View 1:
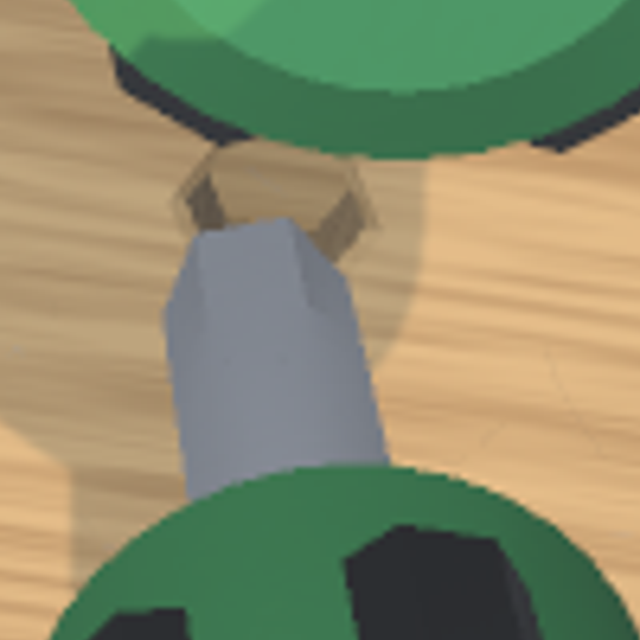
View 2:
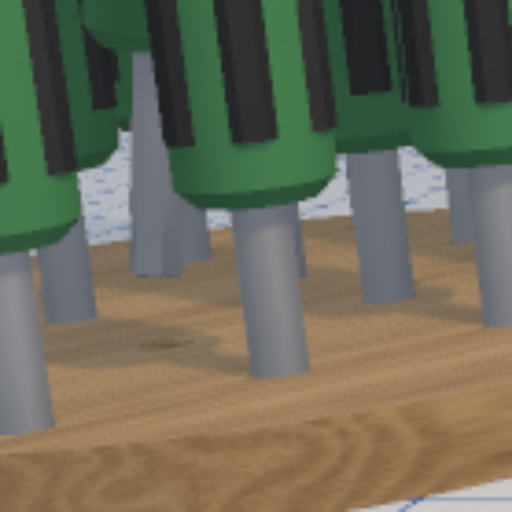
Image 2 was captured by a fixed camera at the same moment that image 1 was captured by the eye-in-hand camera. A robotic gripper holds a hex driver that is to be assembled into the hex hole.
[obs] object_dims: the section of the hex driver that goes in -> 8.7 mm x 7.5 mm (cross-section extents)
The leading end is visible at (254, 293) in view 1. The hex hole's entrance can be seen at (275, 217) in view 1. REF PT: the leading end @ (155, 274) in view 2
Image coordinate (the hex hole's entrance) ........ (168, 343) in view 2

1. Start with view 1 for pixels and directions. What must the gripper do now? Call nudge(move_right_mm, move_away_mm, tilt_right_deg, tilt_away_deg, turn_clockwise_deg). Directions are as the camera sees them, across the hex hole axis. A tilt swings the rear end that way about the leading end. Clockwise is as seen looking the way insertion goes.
nudge(0.7, 0.0, -7, -6, 18)
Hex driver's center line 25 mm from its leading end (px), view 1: (304, 559)
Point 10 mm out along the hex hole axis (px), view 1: (269, 284)
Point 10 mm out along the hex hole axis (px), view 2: (160, 282)
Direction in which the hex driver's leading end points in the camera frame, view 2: [-0.07, 0.98, 0.19]
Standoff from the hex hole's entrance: 11 mm
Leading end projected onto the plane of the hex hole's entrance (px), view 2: (165, 343)
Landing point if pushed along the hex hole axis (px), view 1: (261, 216)
